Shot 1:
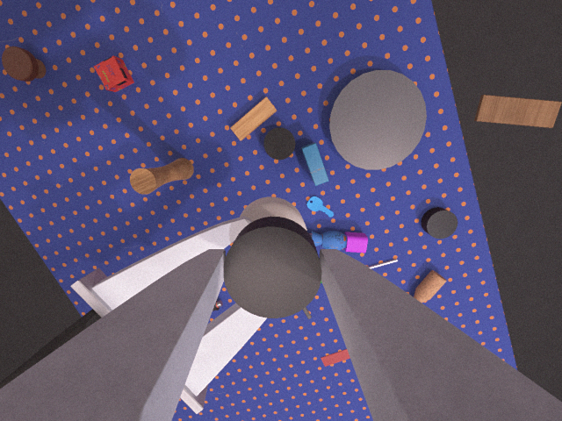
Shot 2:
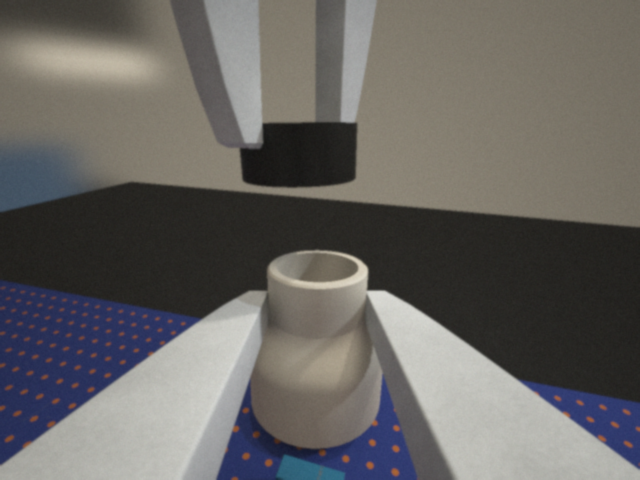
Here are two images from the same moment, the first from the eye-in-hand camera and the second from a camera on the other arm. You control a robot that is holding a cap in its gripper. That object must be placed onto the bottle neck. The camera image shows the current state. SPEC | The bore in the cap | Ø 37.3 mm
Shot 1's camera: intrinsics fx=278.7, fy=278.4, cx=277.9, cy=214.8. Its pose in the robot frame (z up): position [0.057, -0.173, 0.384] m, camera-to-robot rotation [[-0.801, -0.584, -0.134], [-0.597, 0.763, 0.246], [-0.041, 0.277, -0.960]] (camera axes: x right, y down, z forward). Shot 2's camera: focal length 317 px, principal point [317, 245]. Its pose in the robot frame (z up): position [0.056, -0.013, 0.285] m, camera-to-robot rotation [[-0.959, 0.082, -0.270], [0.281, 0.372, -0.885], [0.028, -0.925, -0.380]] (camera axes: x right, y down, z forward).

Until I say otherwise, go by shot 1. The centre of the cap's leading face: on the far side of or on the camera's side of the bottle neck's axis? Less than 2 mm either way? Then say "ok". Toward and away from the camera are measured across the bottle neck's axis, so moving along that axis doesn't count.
camera's side
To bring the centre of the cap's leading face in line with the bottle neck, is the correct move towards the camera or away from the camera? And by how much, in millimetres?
away, 10.4 mm
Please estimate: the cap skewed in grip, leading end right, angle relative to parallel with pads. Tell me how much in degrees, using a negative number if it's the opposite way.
3
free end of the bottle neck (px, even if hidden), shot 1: [270, 255]
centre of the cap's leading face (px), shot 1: [274, 257]
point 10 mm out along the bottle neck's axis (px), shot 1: [269, 262]
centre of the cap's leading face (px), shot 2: [299, 178]
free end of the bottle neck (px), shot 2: [317, 265]
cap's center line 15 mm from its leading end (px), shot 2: [298, 134]
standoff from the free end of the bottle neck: 30.3 mm
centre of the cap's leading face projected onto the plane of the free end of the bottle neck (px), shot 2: [299, 258]
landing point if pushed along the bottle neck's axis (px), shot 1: [273, 238]
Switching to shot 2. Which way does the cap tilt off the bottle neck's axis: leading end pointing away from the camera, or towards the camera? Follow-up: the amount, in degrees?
away, 3 degrees
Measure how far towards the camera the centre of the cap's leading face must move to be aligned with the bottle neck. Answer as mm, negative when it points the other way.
8.2
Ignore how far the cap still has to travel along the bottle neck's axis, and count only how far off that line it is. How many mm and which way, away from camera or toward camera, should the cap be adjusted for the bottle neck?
8.2 mm toward the camera.
